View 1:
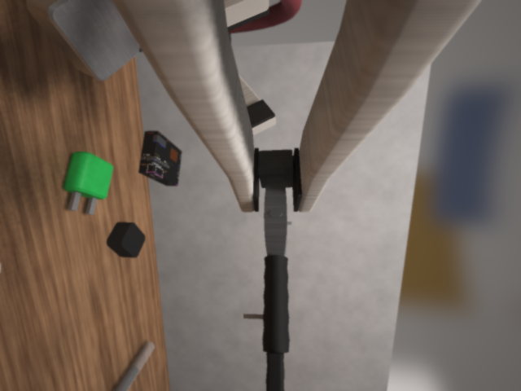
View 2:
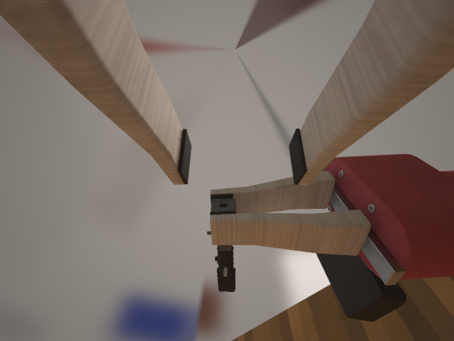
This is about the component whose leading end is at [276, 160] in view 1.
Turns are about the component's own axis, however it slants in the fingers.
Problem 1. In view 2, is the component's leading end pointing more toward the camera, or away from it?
Toward
